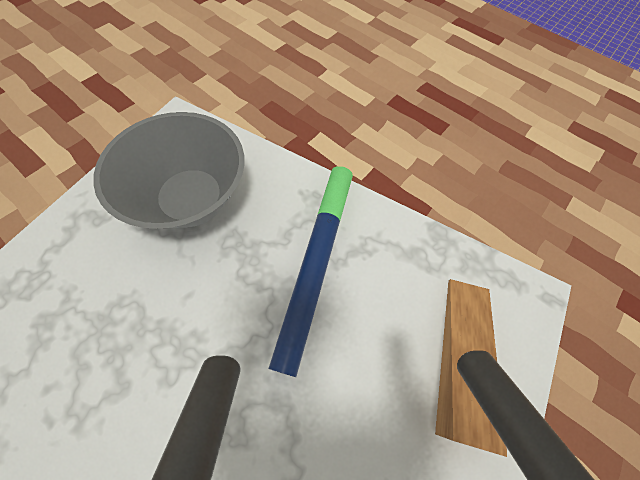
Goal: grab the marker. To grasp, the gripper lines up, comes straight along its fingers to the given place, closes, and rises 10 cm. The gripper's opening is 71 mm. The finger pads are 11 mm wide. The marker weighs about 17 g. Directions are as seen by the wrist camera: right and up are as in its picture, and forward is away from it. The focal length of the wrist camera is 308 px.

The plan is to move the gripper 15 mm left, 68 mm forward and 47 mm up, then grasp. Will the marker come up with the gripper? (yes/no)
no
